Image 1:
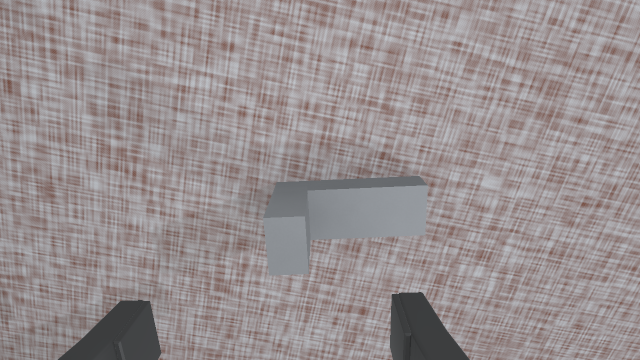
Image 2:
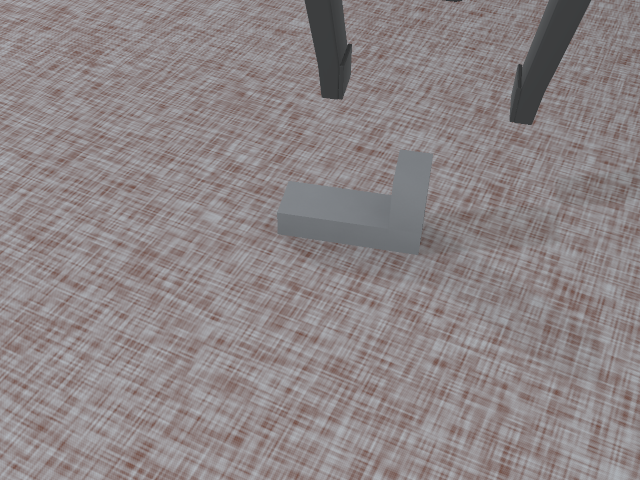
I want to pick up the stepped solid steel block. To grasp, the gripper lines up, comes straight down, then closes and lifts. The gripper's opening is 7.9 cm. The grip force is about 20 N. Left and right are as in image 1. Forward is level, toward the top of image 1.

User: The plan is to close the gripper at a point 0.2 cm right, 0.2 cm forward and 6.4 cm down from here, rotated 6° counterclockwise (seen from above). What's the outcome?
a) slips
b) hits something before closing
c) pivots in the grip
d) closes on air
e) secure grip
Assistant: e
